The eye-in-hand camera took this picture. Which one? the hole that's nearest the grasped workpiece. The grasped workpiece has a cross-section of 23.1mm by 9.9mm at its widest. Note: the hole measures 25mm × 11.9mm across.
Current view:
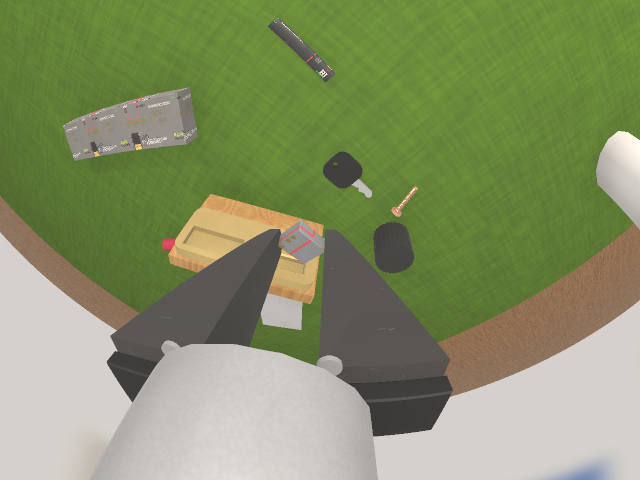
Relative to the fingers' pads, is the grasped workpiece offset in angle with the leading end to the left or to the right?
left
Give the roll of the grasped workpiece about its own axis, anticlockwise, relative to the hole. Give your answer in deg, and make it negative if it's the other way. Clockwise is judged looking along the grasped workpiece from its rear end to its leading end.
4
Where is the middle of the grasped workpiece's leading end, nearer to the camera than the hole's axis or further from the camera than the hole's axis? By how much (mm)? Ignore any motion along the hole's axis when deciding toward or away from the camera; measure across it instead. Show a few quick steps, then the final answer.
Leading end at (291, 250), hole at (287, 262)
Gap along the axis ≈ 17.8 mm
Pushed straight in, it lands at (286, 266)
Its miss has a component of 4.7 px nearer to the camera
Scale that way ≈ 1.05 px/mm
Offset = 4.7 / 1.05 = 4.5 mm
Answer: 4.5 mm nearer
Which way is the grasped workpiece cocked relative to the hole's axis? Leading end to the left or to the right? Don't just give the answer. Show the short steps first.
Leading end at (291, 250)
20 mm back along its center line: (313, 236)
If it were straight, that would be at (298, 227)
The difference has a component of 17.0 px to the right
At about 1.63 px/mm, that's 17.0 / 1.63 = 10.4 mm
Its rear end leans asin(10.4 / 20) = 31° that way, so its leading end points to the left
Answer: left
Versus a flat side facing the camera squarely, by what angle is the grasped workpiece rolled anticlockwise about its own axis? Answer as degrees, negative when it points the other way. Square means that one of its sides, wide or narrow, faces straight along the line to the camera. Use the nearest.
33
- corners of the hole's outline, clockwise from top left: (272, 252), (305, 261), (303, 273), (269, 263)
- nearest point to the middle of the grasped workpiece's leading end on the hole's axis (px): (292, 245)
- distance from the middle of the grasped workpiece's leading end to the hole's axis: 4.4 mm
